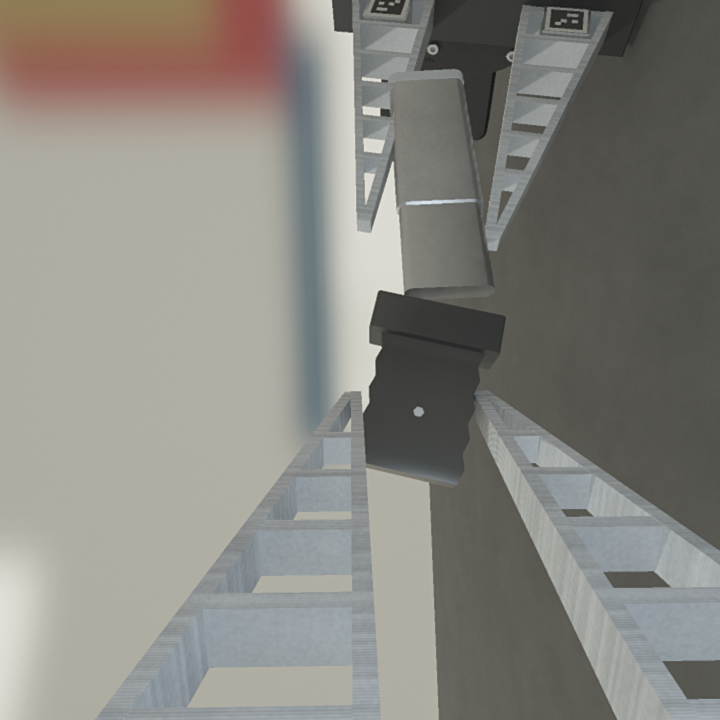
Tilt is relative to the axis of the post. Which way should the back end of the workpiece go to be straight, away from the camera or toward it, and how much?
Toward the camera, 9 degrees.
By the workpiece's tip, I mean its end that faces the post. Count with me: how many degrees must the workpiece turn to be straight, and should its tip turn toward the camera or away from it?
9 degrees, away from the camera.
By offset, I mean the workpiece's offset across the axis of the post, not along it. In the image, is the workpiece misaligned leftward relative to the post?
Yes
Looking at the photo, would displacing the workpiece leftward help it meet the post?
No
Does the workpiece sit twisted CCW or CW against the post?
It sits twisted 3° CW.
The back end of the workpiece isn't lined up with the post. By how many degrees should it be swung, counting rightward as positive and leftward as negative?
+16°
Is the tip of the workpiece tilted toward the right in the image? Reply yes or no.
yes
